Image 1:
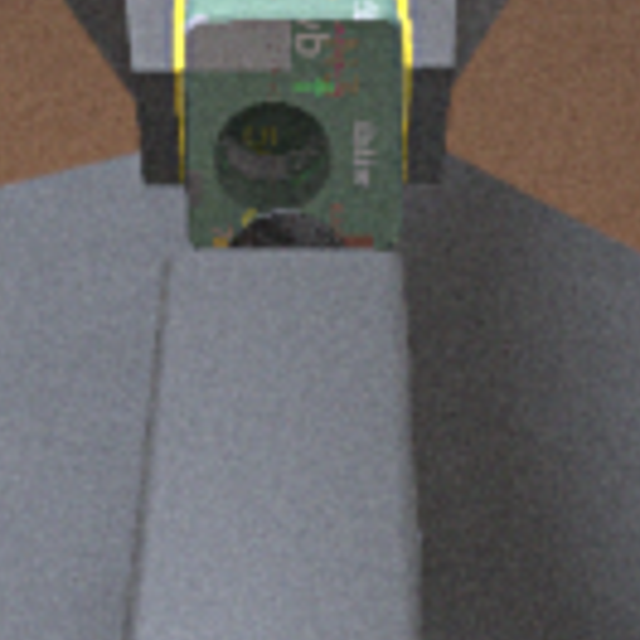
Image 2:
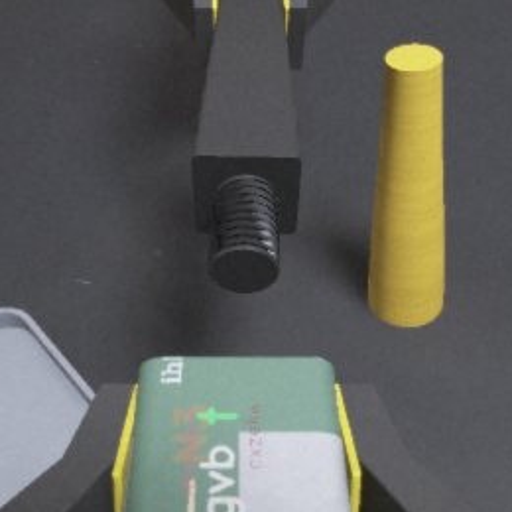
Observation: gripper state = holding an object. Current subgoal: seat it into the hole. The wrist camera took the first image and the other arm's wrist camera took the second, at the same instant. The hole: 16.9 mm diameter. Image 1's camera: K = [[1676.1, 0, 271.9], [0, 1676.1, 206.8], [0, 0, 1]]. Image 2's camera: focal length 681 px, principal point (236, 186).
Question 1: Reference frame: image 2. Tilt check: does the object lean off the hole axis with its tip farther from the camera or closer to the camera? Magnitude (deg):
0°
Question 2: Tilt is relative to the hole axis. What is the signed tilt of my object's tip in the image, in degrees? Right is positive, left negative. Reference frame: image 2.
-2°
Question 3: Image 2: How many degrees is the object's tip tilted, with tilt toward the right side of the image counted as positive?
-2°
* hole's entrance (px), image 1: (272, 158)
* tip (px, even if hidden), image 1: (286, 268)
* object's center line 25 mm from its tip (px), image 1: (283, 364)
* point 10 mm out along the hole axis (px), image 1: (273, 184)
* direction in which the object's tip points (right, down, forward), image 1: [0.02, -0.38, 0.92]
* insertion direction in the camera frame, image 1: [-0.01, -0.38, 0.93]
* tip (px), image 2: (244, 272)
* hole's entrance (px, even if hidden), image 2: (253, 421)
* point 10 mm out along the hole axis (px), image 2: (252, 372)
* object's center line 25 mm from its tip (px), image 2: (246, 193)
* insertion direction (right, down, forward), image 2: [0.00, 0.68, -0.74]
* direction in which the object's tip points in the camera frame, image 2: [-0.03, 0.67, -0.74]
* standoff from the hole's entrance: 35 mm
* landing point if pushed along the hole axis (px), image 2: (245, 424)
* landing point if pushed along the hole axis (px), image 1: (282, 164)
